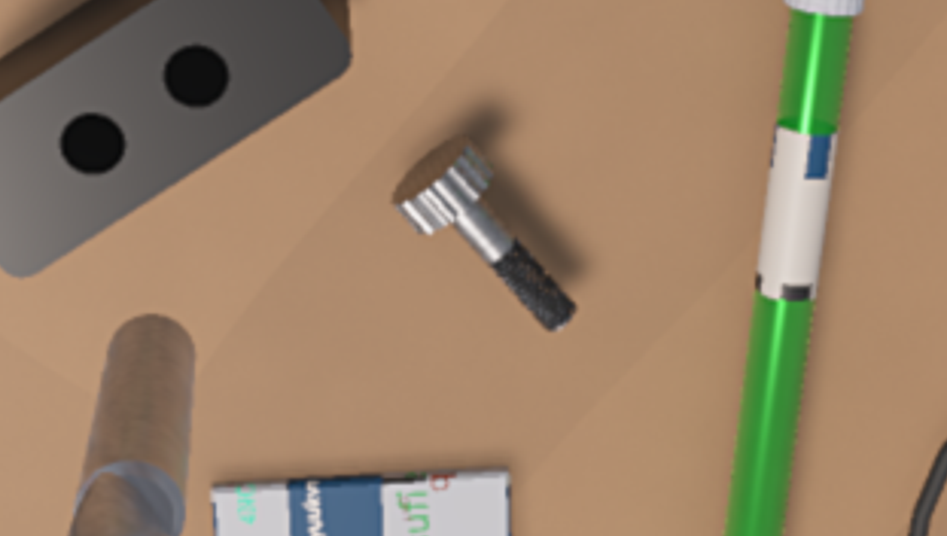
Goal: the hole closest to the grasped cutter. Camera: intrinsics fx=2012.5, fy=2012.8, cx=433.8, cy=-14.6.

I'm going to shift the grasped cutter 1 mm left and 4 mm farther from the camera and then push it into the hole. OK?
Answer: No. That move goes the wrong way. Tilt the grasped cutter's rear end 7 degrees farther from the camera, pivoting on its leading end. Shift the grasped cutter 1 mm left and 4 mm closer to the camera. Then slide it straight in.
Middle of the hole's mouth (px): (196, 76)
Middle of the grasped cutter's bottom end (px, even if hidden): (151, 354)
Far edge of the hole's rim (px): (190, 107)
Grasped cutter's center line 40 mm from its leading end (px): (128, 521)
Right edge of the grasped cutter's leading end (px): (186, 360)
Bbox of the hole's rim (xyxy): [162, 44, 229, 108]
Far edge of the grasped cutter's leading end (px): (145, 387)
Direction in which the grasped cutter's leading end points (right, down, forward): [-0.10, -0.11, 0.99]
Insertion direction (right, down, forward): [-0.06, -0.24, 0.97]
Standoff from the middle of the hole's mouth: 75 mm
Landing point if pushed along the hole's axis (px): (198, 107)
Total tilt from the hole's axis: 7 degrees
